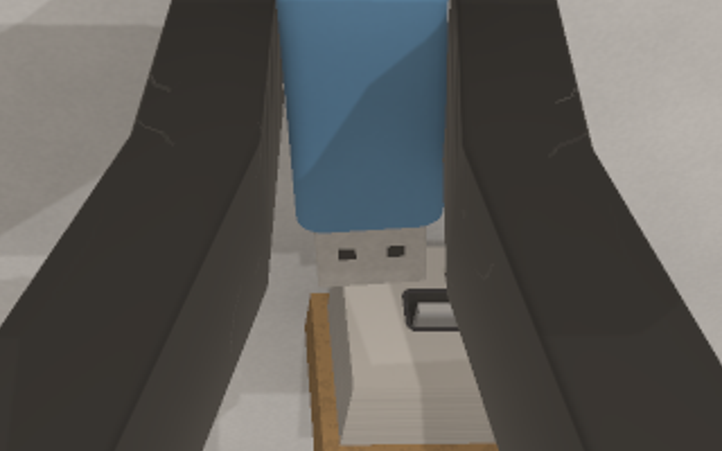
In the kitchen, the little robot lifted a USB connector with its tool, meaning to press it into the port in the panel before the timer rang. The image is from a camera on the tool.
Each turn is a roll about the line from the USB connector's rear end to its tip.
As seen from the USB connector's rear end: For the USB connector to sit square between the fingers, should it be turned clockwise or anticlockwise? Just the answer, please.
Clockwise
